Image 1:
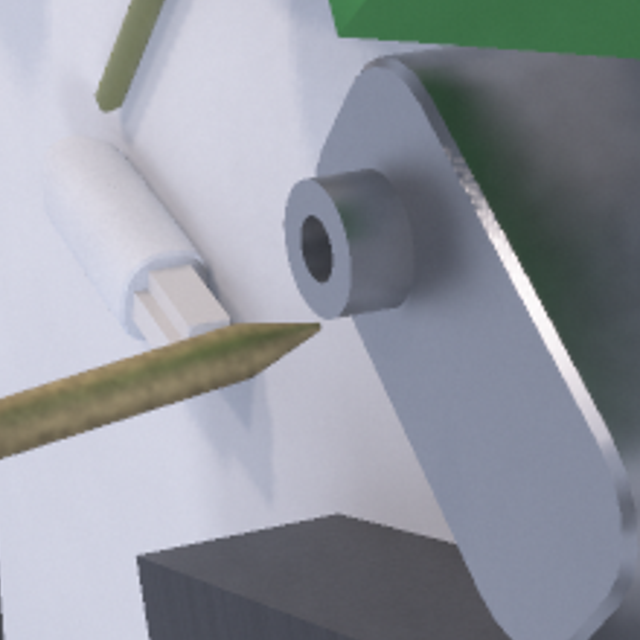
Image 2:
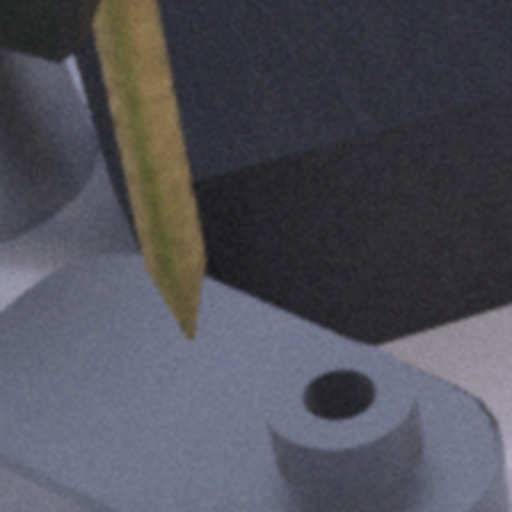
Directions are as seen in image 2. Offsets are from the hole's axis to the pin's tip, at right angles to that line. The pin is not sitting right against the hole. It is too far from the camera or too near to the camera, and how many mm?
Too far from the camera, by 4.7 mm.
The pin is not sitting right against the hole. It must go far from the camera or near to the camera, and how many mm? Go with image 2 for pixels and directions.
Near to the camera, by 4.7 mm.
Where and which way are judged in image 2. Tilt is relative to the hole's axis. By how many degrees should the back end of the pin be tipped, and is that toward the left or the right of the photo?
3°, toward the left.
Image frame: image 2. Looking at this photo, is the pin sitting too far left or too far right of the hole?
It's sitting too far left.
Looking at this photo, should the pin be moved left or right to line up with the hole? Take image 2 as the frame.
It should be moved right.
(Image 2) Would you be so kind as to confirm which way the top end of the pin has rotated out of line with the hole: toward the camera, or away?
Away
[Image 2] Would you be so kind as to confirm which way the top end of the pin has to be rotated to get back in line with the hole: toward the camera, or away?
Toward
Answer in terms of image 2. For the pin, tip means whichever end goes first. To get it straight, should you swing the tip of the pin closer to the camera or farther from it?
farther
